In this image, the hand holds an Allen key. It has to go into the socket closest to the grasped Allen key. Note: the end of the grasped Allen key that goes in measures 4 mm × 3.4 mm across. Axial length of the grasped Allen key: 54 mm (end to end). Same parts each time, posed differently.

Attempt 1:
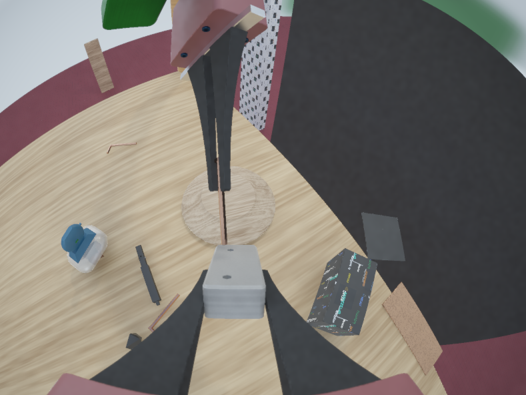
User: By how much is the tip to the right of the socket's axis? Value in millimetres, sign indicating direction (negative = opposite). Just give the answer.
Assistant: -4
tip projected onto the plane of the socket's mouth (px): (224, 247)

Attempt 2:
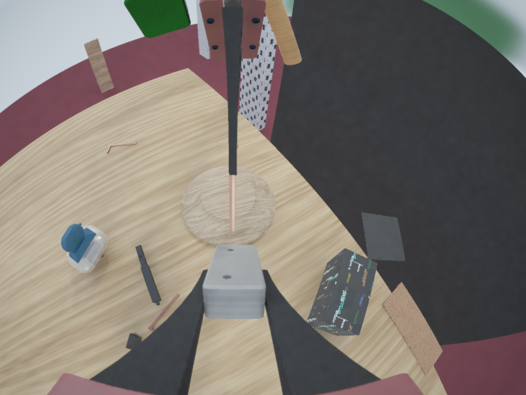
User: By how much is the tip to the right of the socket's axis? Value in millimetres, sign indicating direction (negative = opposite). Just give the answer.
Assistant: 1
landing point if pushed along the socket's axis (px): (232, 250)

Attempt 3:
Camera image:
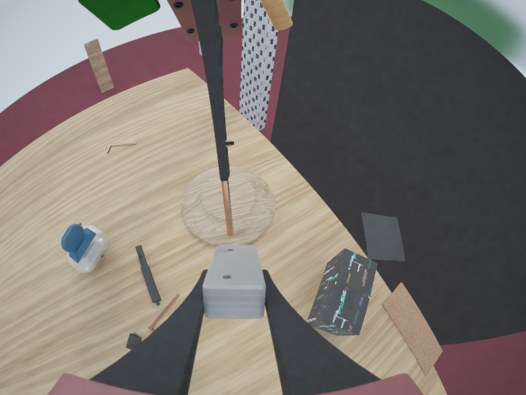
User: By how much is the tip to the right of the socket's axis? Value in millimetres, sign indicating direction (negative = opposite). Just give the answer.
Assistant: 0
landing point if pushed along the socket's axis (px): (230, 251)

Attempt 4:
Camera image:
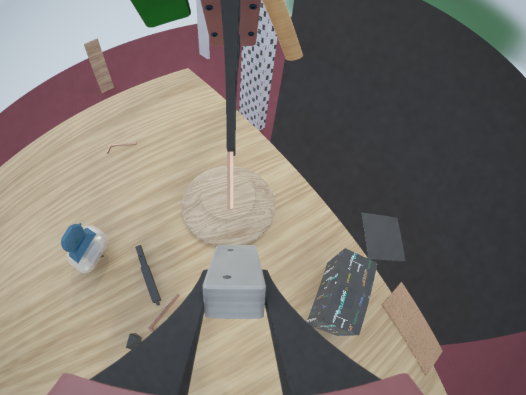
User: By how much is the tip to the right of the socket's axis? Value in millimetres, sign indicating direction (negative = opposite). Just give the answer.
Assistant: 0
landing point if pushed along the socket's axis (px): (230, 250)

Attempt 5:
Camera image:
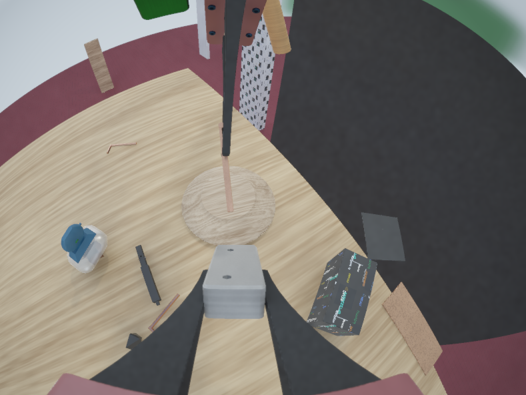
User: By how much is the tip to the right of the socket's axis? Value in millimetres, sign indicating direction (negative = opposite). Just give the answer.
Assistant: 0
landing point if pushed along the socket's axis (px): (230, 250)

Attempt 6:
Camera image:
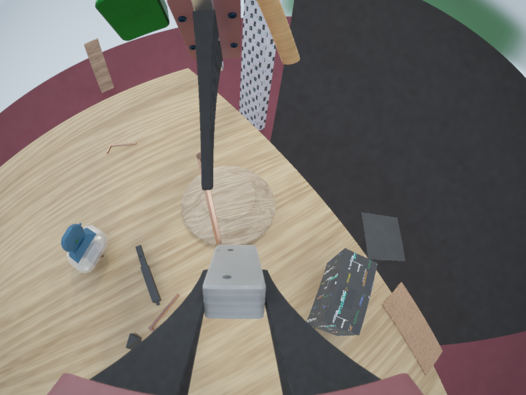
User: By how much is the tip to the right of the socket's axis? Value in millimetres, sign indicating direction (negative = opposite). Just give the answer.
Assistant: -7
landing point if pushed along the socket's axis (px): (219, 250)

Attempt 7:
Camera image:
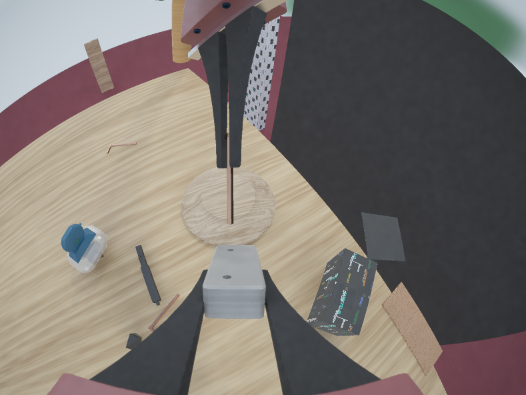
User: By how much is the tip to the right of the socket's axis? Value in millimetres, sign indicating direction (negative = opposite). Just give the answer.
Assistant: 0
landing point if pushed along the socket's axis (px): (230, 249)

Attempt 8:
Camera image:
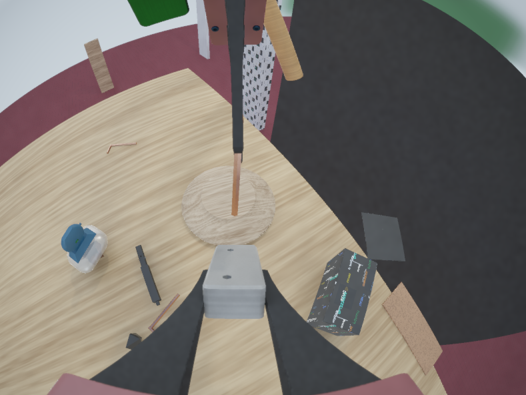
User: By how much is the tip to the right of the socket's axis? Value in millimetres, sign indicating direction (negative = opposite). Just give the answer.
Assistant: 2
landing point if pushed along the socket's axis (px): (234, 253)
